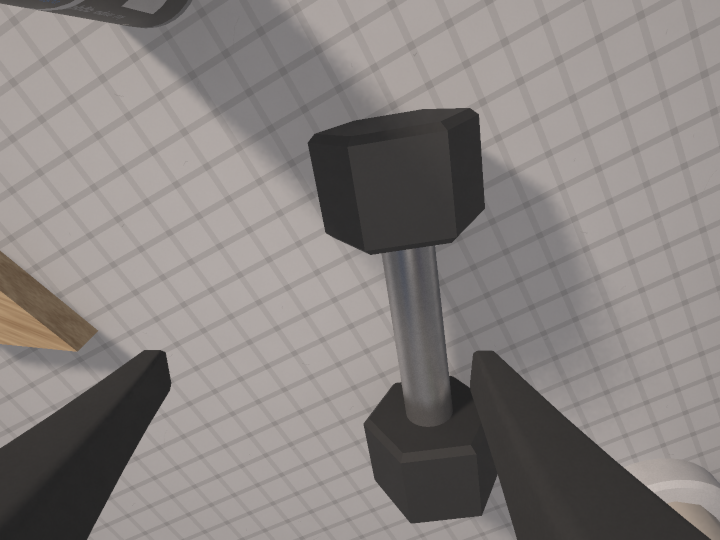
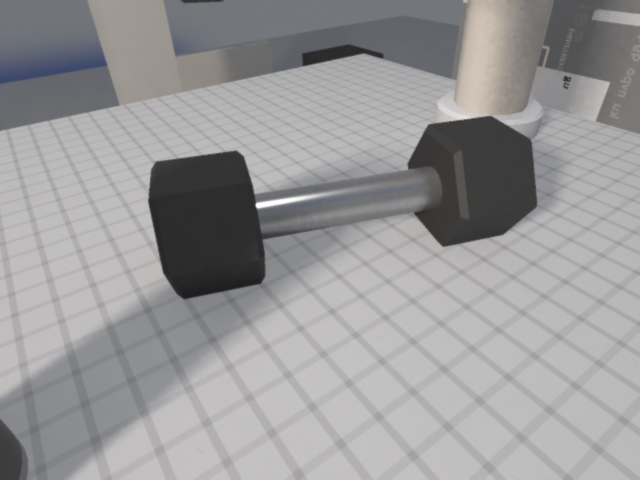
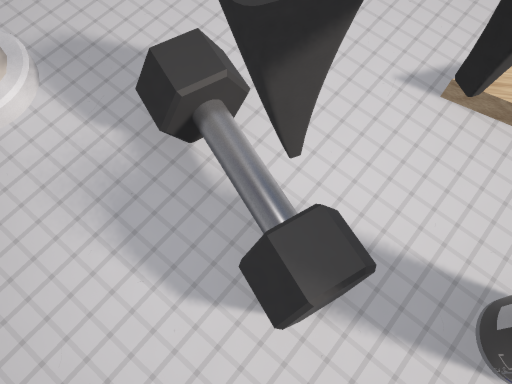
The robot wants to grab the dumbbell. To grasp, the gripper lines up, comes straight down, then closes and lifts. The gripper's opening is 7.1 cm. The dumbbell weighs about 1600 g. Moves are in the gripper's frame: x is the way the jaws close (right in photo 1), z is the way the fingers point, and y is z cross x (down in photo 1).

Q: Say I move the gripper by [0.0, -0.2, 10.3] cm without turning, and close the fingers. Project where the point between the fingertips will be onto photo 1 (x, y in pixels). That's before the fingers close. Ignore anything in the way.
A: [340, 228]

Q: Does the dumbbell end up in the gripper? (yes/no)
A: no

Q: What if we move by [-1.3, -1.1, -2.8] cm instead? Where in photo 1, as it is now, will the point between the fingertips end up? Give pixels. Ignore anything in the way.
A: [227, 408]

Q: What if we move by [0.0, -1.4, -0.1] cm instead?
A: [317, 315]
